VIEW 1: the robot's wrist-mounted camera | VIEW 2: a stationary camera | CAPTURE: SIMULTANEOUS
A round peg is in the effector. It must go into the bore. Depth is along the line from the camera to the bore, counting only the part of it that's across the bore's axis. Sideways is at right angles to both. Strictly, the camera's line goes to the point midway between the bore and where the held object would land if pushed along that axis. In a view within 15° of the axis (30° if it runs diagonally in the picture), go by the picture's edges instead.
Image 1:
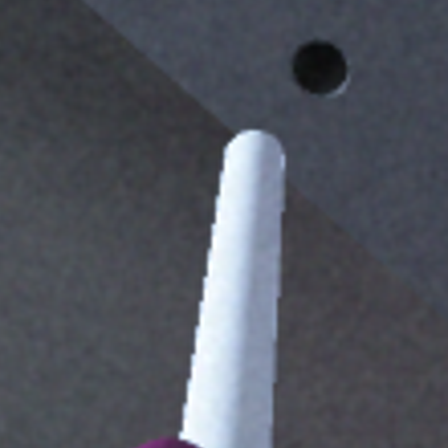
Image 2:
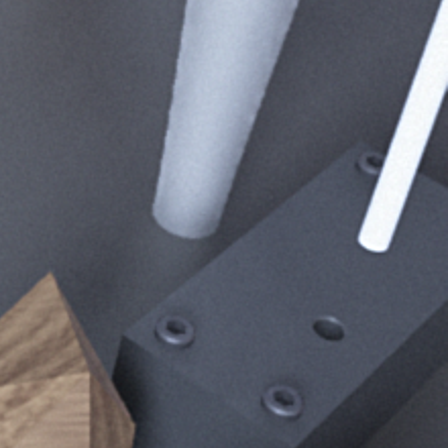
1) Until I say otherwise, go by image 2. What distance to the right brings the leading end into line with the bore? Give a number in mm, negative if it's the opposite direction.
-2

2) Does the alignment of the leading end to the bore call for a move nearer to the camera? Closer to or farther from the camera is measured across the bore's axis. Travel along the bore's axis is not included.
No

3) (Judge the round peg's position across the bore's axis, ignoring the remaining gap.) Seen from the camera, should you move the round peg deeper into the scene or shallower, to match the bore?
Deeper

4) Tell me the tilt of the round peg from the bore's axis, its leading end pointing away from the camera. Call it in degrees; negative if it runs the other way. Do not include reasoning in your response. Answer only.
-8

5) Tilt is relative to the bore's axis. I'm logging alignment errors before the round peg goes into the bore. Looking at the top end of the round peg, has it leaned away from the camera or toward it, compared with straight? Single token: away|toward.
away
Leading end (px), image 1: (255, 158)
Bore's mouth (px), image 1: (320, 69)
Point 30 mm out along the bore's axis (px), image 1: (264, 194)
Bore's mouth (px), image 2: (329, 328)
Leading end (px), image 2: (373, 241)
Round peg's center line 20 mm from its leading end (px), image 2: (415, 124)
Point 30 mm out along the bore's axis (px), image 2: (380, 177)
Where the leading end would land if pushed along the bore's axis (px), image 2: (339, 339)
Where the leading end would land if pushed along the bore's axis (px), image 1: (293, 82)
